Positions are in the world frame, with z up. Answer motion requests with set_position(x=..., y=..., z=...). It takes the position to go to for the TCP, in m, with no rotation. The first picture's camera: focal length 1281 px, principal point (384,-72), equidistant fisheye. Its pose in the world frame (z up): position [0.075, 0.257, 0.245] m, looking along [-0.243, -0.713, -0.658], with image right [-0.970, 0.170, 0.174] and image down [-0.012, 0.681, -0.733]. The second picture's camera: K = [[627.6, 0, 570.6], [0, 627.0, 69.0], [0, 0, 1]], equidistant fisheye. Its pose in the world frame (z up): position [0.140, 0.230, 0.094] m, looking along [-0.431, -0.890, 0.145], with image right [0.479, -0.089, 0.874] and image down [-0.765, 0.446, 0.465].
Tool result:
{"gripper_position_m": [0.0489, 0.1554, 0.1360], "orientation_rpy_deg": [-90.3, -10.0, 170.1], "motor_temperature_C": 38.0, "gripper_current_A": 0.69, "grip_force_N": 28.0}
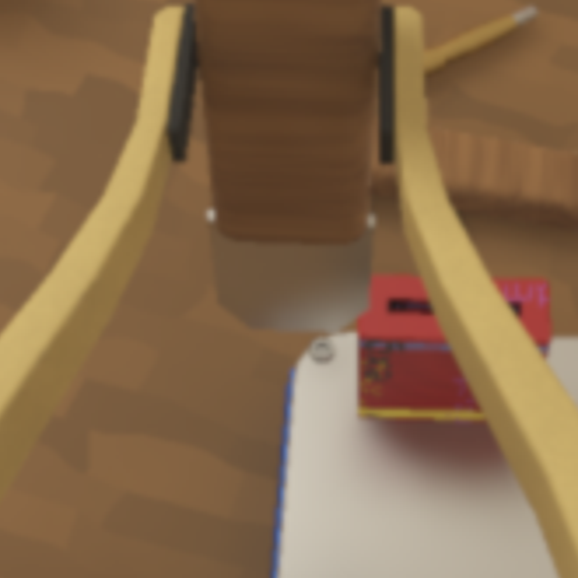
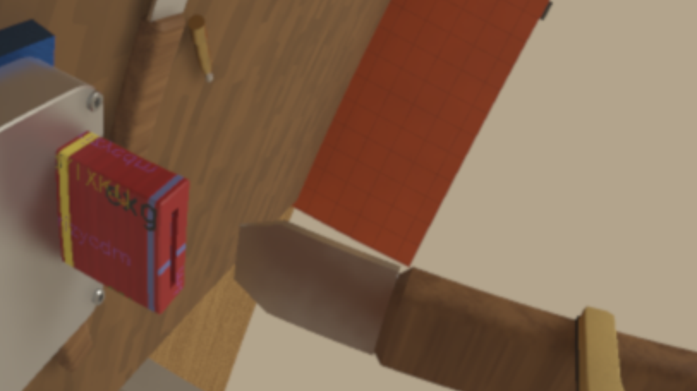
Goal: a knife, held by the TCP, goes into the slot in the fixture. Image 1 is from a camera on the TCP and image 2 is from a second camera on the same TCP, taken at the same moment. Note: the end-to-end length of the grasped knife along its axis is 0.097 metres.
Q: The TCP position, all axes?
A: [0.0489, 0.1554, 0.1360]

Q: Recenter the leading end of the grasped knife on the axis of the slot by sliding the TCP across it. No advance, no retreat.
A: set_position(x=0.0188, y=0.1403, z=0.1401)
